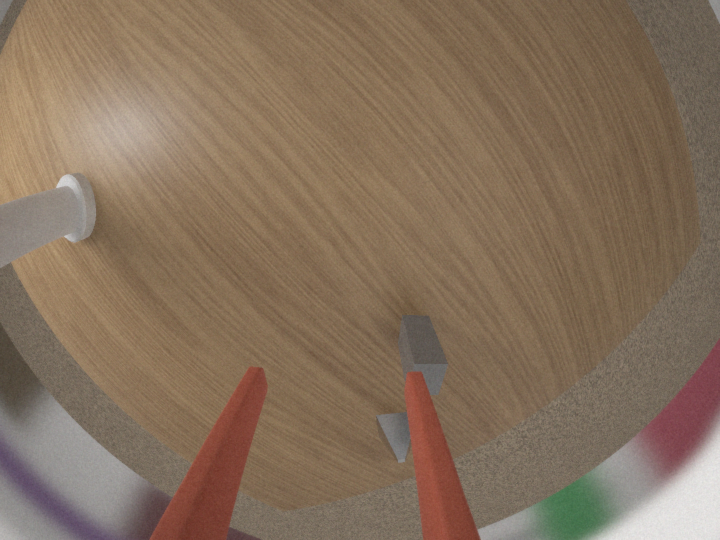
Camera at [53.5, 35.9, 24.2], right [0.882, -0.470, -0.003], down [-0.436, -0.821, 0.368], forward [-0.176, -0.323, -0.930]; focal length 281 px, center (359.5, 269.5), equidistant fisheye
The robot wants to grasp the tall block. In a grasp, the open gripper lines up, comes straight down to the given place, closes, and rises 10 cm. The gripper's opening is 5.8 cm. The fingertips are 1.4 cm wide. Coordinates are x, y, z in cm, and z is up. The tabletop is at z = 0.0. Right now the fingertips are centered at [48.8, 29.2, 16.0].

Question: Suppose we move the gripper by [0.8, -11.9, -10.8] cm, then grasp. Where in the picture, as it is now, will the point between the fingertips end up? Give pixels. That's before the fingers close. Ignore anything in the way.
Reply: [416, 377]

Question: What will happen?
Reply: It's held firmly, and lifts cleanly.
